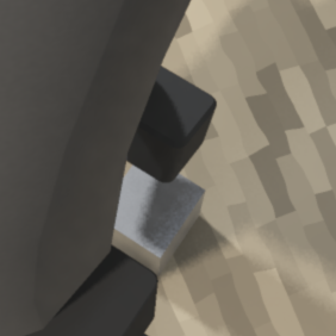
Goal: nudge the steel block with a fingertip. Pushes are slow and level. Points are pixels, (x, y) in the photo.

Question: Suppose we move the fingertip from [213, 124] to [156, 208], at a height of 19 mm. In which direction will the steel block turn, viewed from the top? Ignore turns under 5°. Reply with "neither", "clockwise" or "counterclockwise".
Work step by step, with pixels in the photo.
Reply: In the photo, it goes mostly down.
The center of mass is at [150, 215].
The push's line passes through the center of mass.
Pushing down, through the center of mass, slides it with almost no turn.
Answer: neither
